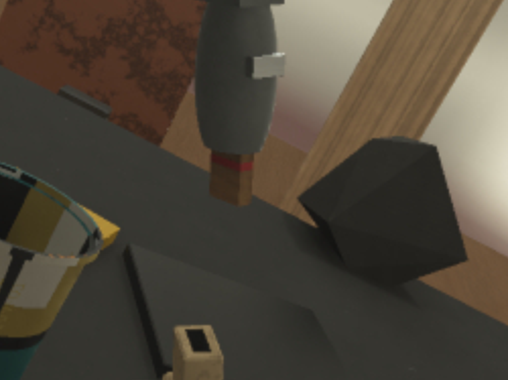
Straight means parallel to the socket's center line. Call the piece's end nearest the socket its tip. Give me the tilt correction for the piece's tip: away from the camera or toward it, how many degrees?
Away from the camera, 5.0°
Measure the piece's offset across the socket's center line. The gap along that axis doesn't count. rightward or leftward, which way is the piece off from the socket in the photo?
rightward
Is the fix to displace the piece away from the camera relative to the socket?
No
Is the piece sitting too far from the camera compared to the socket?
Yes
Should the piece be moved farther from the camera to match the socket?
No
